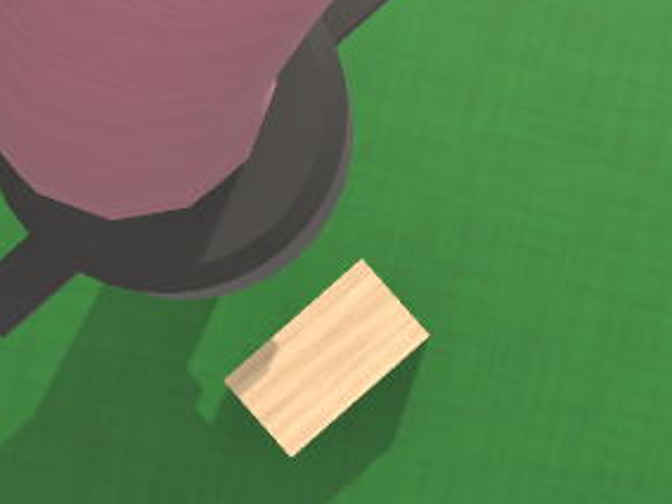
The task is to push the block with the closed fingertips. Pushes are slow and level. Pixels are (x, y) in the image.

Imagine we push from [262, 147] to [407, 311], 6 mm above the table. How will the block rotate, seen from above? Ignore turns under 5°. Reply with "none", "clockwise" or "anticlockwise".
clockwise
